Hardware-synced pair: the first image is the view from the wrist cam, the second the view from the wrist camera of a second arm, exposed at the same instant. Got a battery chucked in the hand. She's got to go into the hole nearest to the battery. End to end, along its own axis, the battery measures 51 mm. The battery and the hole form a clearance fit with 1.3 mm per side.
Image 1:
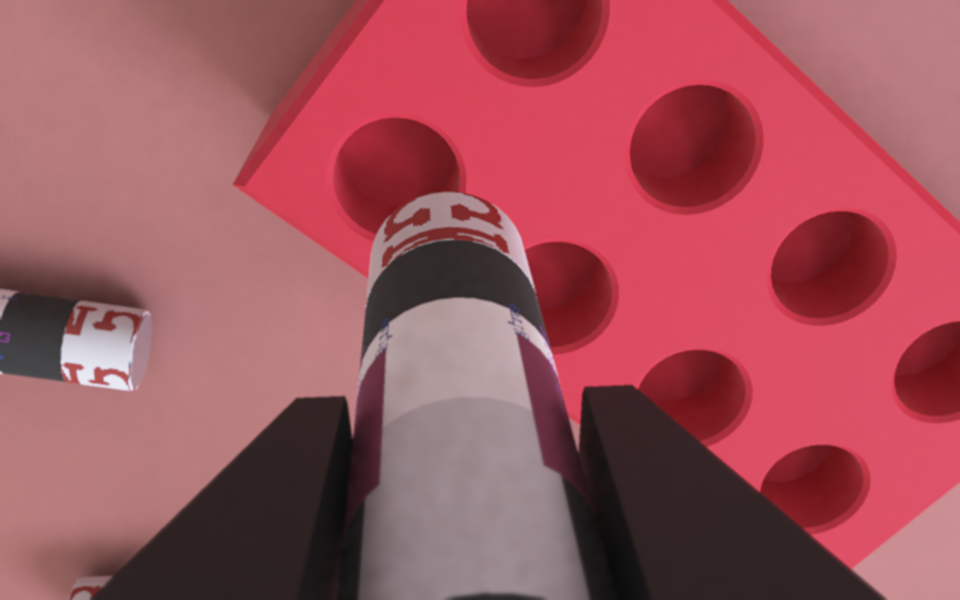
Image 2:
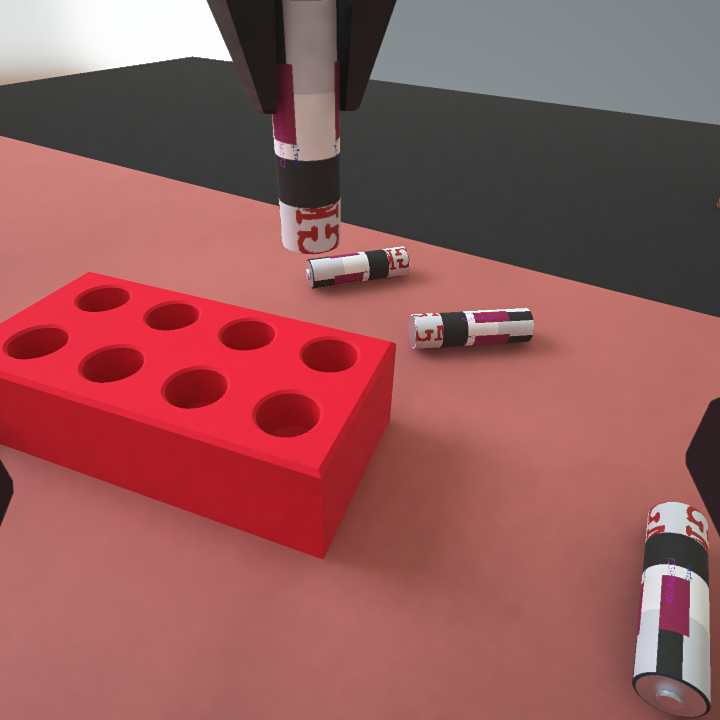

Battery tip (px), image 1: (447, 262)
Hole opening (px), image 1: (396, 181)
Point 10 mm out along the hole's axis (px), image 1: (394, 208)
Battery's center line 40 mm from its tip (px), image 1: (472, 563)
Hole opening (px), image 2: (330, 353)
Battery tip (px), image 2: (311, 242)
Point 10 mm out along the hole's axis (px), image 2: (329, 325)
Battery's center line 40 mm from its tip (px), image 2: (303, 56)
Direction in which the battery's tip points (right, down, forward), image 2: [-0.01, 0.80, 0.61]
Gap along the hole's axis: 39.1 mm
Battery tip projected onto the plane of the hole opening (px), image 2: (315, 368)
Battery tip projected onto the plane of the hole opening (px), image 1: (442, 138)

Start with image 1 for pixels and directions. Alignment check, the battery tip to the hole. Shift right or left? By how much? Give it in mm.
Left, 5.8 mm

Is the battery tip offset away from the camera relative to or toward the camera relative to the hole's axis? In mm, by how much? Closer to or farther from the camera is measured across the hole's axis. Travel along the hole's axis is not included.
Toward, 6.1 mm

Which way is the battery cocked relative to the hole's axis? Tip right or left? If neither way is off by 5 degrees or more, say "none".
none
